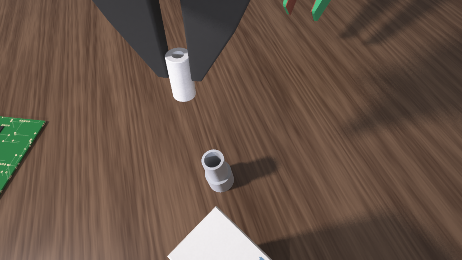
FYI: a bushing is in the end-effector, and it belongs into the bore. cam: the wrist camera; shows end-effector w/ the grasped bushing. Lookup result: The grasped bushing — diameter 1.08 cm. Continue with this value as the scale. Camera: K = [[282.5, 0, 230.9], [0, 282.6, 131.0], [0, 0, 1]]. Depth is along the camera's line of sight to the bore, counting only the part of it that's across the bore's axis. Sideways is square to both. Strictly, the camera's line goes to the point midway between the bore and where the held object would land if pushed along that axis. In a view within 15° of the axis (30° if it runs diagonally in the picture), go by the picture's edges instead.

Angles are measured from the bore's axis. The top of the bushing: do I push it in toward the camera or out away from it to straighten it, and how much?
In toward the camera, 4 degrees
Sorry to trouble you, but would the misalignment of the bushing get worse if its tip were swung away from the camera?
No
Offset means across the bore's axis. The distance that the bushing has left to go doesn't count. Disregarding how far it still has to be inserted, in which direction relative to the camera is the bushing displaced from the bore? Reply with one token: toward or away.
away
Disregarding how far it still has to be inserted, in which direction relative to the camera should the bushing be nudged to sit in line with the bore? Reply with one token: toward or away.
toward
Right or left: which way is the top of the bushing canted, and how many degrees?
Right, 10 degrees
